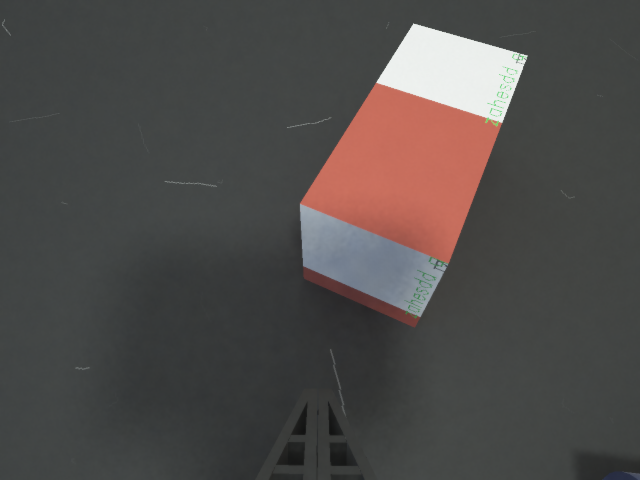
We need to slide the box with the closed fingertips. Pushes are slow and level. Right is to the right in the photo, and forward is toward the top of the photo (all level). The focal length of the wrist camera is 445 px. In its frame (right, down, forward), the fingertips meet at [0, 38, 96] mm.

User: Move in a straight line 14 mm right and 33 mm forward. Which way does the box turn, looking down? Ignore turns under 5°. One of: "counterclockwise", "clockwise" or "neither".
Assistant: neither
